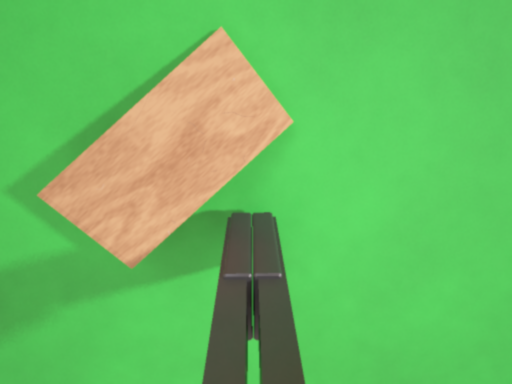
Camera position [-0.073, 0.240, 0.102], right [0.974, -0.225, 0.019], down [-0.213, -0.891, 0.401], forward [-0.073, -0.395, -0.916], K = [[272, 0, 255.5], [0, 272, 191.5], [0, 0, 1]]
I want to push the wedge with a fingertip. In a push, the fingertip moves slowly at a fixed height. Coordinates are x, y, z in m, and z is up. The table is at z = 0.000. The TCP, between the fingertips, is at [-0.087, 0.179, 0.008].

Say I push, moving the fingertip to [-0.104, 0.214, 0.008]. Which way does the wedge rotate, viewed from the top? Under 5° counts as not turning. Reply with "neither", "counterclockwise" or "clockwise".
counterclockwise

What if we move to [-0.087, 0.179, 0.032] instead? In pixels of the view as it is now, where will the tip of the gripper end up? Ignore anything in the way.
[252, 280]
